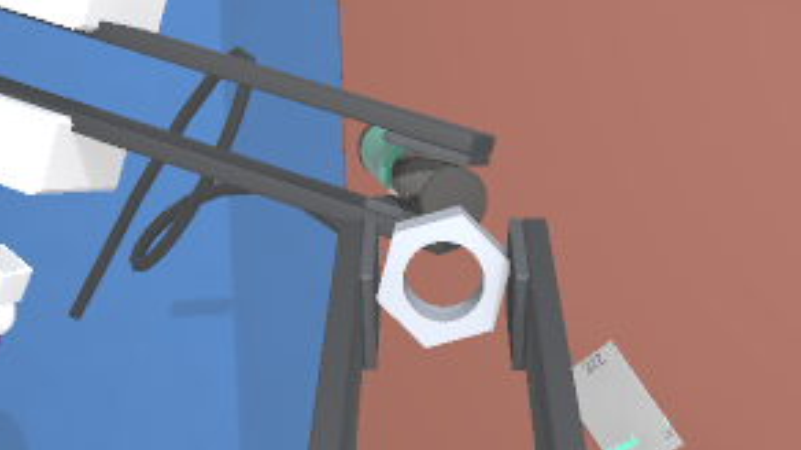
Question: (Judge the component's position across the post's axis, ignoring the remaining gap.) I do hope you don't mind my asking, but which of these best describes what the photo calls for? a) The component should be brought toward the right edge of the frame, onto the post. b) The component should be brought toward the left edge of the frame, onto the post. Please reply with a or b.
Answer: a
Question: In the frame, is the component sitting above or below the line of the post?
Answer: Below
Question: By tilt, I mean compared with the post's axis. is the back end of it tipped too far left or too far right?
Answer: left
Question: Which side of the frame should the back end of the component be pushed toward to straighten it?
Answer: Right
